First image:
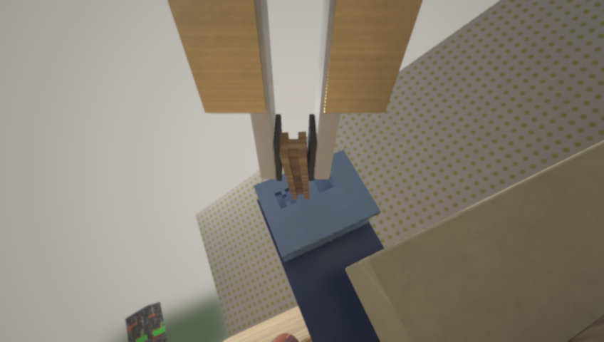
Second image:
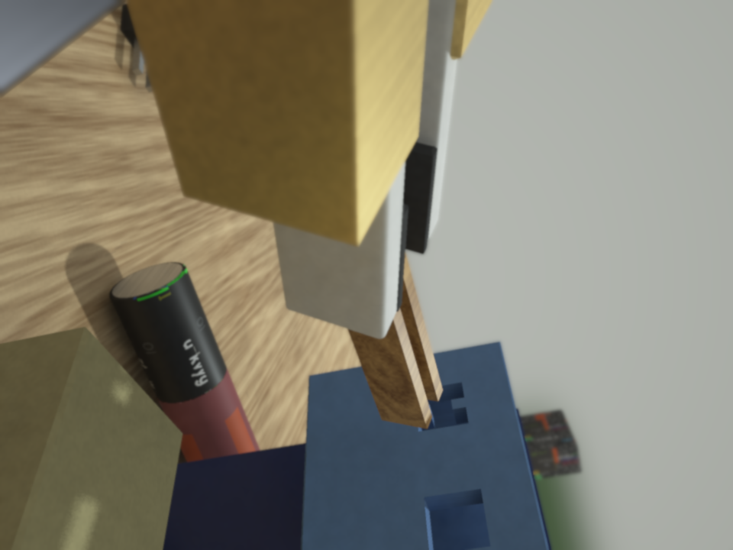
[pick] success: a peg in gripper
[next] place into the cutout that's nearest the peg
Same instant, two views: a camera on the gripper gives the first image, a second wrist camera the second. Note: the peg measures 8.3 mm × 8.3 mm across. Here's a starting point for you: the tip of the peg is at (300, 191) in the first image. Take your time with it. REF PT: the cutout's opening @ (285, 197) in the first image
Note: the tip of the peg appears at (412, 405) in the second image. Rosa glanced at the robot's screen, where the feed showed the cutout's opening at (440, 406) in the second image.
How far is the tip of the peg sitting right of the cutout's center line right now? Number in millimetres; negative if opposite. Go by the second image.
-4.8
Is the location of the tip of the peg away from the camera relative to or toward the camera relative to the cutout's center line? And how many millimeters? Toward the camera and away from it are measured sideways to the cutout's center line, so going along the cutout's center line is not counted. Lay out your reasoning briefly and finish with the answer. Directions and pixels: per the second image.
The second image: tip at (412, 405), cutout at (440, 406)
The first image: tip at (300, 191), cutout at (285, 197)
Let g be the gap along the axis, d the offset away from the second image's camera, and s the offset to the right in the second image
s ≈ -4.8 mm
In the second image it looks 1.5 mm out along the axis: 0.57 g + 0.82 d + 0.03 s = 1.5
In the first image it looks 7.7 mm across the axis (right is positive): -0.9 d - 0.44 s = 7.7
Solving: g = 11.8 mm, d = -6.2 mm
Answer: 6.2 mm toward
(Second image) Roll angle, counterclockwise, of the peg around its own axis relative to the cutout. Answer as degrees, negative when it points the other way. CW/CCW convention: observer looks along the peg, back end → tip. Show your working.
Across its tip, its midline runs from (390, 401) to (435, 409)
Matched to the cutout, that would run from (388, 409) to (436, 400)
So it's rolled about 24° clockwise
Answer: -24
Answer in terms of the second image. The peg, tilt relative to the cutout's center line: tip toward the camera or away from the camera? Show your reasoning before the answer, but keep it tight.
If it were straight, the peg would be seen about 36° from end-on
It's seen about 40° from end-on
Its back end leans 40 - 36 = 4° away from the camera, so its tip points toward the camera
Answer: toward
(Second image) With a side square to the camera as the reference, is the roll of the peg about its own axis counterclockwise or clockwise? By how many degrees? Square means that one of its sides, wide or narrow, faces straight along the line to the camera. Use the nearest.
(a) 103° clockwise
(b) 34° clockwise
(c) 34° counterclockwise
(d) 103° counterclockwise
b
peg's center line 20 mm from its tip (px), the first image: (298, 175)
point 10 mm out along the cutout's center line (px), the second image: (431, 374)
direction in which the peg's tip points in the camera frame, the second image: [0.25, 0.75, 0.61]
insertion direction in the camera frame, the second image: [0.24, 0.70, 0.67]
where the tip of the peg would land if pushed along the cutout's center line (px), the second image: (424, 441)
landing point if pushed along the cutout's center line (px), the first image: (300, 198)
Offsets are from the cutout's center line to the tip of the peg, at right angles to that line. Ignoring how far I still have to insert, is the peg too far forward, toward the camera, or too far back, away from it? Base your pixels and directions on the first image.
It's too far forward.
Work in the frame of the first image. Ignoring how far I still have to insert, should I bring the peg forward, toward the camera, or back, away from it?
I should bring it back.
